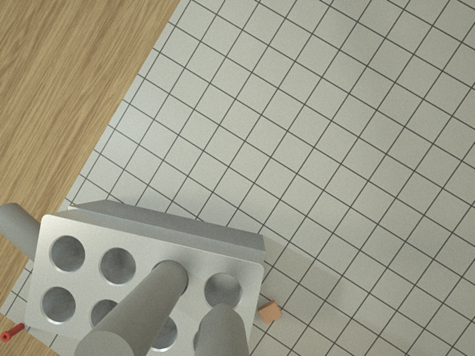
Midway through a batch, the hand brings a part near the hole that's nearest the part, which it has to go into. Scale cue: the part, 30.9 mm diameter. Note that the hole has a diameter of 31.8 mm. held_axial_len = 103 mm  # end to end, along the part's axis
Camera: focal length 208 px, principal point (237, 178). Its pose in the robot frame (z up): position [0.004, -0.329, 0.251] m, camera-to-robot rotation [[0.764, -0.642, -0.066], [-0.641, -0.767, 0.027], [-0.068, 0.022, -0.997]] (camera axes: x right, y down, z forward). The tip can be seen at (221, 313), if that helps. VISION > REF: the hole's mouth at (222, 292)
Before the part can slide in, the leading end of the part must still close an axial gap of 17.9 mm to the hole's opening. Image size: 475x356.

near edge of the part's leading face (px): (223, 303)
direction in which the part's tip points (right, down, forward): [-0.08, 0.01, 1.00]
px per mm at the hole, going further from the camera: 1.2
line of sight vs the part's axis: 32°
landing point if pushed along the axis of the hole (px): (224, 298)

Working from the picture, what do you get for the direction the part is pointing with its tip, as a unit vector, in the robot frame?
[-0.14, 0.07, -0.99]

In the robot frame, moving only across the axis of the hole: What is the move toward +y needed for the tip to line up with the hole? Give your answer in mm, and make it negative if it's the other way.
+4.9

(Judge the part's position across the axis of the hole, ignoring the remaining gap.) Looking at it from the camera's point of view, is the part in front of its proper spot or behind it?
behind

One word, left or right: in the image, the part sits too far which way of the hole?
right

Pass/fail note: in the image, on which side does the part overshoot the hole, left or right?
Right

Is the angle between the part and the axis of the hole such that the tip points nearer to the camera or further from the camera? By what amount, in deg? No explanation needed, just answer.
4° further

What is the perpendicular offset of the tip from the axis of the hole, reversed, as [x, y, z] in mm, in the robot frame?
[1.9, 4.9, 0.0]

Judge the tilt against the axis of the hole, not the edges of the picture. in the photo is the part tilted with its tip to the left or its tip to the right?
left
